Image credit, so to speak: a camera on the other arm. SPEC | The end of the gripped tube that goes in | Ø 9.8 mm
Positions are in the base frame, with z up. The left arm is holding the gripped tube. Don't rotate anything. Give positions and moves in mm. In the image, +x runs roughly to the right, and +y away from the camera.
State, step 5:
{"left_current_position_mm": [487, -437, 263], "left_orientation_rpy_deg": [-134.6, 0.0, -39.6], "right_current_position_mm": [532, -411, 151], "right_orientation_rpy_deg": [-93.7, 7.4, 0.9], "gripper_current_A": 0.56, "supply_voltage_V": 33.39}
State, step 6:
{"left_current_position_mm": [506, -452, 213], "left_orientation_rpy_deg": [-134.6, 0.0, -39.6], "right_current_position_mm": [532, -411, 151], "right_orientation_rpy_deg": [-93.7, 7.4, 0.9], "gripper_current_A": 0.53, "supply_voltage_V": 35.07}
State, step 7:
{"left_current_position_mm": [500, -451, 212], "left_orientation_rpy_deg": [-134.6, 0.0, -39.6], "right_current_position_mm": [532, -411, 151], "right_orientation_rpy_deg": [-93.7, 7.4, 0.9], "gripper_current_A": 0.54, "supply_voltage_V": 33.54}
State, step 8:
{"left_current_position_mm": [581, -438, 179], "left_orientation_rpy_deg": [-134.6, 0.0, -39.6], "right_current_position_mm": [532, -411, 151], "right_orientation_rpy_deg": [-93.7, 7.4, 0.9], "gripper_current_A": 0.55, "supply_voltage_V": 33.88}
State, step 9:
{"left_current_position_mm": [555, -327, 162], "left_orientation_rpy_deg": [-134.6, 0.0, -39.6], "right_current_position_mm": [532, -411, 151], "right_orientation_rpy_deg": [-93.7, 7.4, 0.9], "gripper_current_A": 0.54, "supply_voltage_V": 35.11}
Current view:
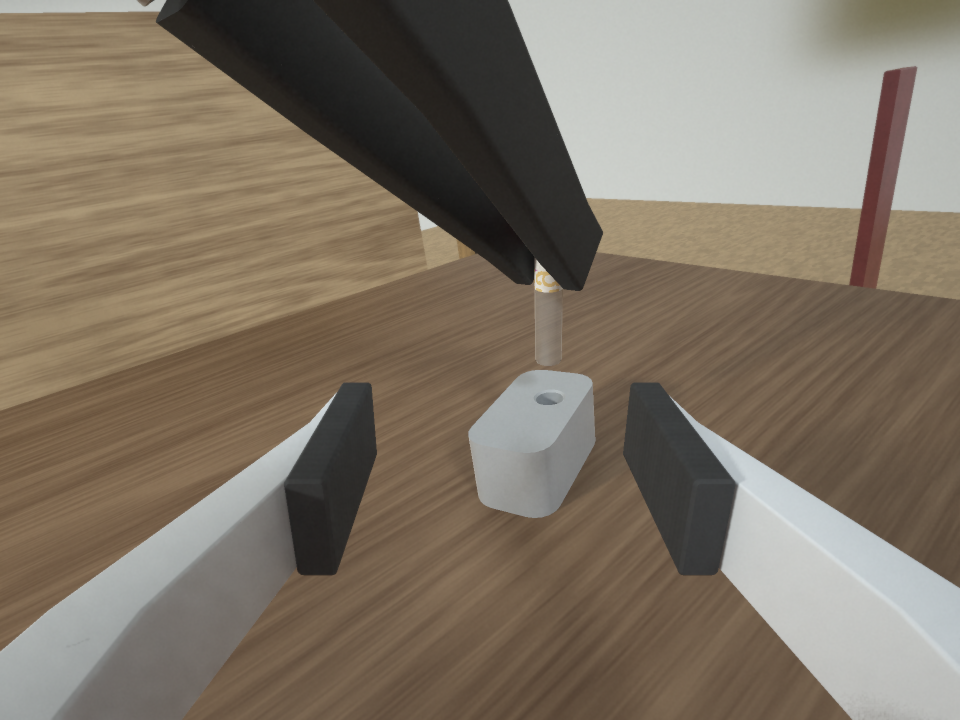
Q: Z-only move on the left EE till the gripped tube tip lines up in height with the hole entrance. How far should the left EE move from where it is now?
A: [0, 0, -19]
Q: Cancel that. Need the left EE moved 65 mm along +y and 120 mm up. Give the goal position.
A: [555, -262, 282]
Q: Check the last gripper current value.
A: 0.54 A
